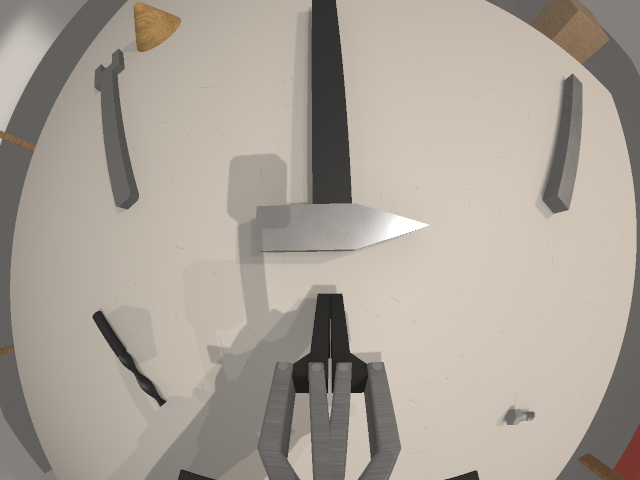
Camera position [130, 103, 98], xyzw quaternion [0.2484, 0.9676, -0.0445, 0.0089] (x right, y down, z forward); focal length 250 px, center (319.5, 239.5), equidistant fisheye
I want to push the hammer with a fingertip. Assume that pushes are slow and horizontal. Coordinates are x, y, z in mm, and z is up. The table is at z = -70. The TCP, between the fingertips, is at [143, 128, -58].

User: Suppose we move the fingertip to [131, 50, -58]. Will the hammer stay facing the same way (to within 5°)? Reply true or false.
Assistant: false

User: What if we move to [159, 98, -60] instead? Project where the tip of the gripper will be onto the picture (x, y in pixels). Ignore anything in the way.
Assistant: [285, 274]

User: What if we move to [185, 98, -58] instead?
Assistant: [250, 293]

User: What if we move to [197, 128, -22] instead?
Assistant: [238, 360]
